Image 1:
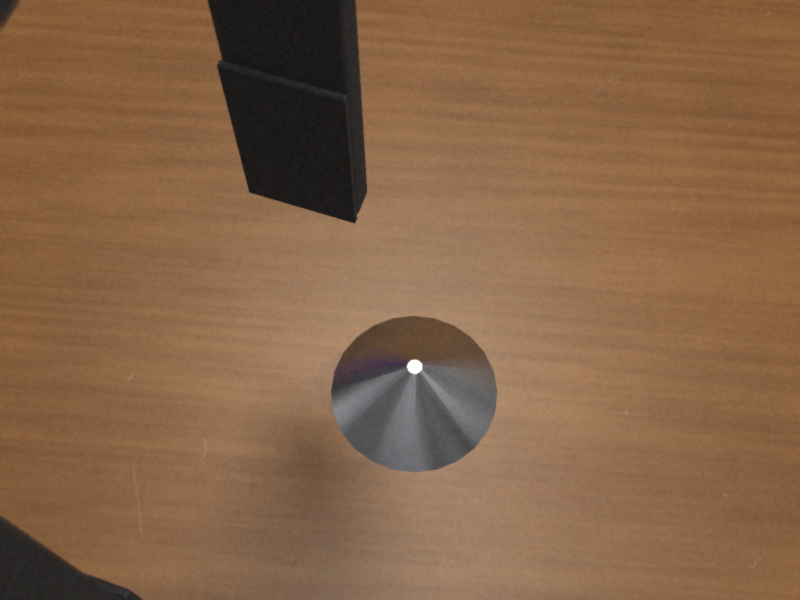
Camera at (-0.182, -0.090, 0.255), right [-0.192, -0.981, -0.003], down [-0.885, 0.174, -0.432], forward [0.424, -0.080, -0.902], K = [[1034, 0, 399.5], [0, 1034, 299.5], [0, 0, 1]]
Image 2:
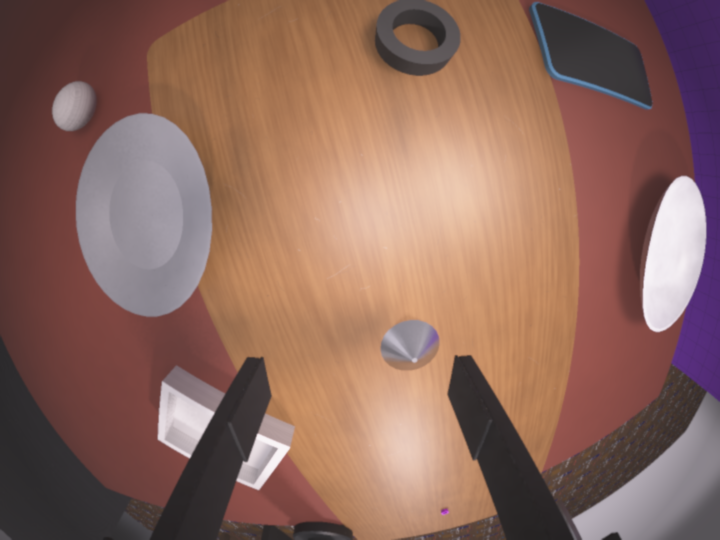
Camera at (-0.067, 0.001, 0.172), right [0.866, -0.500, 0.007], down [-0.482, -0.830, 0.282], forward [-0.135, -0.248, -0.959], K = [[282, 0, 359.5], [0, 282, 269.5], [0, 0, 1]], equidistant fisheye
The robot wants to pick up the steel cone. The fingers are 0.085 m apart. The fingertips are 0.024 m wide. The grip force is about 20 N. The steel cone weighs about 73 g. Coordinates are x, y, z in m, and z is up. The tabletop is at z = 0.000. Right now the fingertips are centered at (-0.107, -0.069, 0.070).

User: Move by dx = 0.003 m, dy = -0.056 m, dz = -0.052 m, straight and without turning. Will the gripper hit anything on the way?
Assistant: No.

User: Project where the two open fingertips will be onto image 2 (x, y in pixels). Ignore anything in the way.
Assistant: (342, 386) and (460, 380)

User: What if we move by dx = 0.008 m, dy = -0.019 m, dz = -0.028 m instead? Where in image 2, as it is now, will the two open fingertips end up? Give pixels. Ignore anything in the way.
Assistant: (312, 364) and (460, 360)

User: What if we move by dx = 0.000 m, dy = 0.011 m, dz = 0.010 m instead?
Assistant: (246, 371) and (449, 372)

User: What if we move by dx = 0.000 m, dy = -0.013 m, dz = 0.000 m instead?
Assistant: (284, 395) and (459, 391)

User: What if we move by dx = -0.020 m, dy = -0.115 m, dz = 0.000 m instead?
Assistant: (355, 494) and (473, 482)
